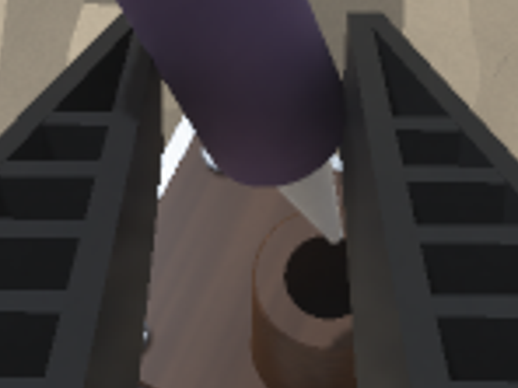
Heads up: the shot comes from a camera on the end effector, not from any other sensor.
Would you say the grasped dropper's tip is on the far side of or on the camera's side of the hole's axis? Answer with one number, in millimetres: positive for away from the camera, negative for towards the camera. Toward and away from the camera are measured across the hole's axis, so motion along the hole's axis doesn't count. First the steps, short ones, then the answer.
Lower end at (334, 235), hole at (328, 276)
Gap along the axis ≈ 14.3 mm
Pushed straight in, it lands at (328, 275)
Its miss has a component of 1.3 px away from the camera
Scale that way ≈ 7.58 px/mm
Offset = 1.3 / 7.58 = 0.2 mm
=> 0.2
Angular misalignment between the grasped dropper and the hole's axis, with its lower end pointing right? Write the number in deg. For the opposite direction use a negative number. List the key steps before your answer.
Lower end at (334, 235)
30 mm back along its center line: (265, 98)
If it were straight, that would be at (352, 128)
The difference has a component of 91.2 px left
At about 10.0 px/mm, that's 91.2 / 10.0 = 9.1 mm
Its top leans asin(9.1 / 30) = 18° that way, so its lower end points right
=> 18
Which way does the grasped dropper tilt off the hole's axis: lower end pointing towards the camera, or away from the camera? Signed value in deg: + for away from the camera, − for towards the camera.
-5
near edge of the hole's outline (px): (321, 318)
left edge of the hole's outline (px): (284, 269)
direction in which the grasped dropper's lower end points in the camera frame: [0.25, 0.56, 0.79]
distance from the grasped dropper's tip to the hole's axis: 0.2 mm
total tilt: 18 degrees
